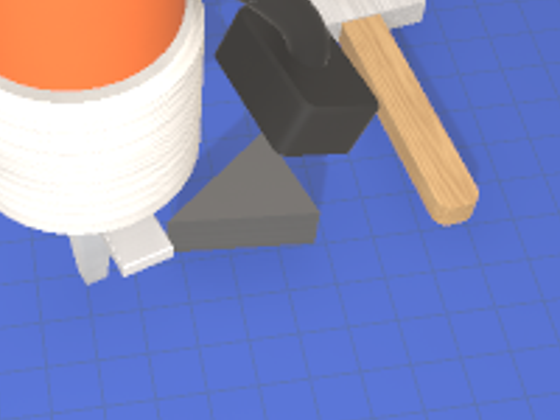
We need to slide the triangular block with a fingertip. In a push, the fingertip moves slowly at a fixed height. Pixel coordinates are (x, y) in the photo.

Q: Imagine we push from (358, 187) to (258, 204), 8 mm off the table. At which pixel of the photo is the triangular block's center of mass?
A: (249, 203)

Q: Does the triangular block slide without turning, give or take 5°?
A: Yes
